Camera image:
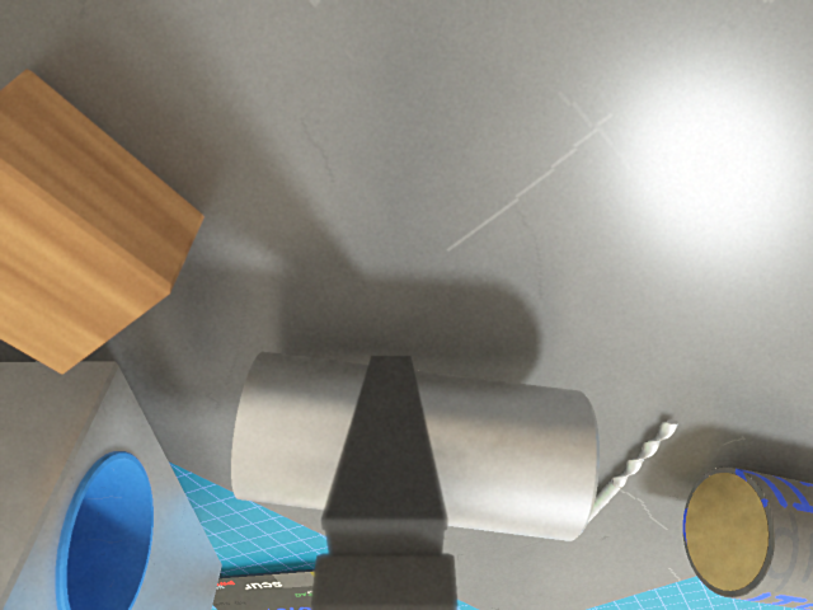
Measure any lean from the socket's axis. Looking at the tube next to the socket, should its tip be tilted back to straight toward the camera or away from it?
Its tip should be tilted back away from the camera.
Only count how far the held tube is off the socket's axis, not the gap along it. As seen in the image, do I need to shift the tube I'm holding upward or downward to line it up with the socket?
downward
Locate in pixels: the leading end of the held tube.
(253, 423)
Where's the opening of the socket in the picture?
(114, 543)
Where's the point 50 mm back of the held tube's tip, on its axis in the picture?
(489, 453)
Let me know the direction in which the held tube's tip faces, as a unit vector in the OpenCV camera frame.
[-0.99, -0.12, 0.01]
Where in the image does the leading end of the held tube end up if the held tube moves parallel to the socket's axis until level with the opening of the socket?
(119, 424)
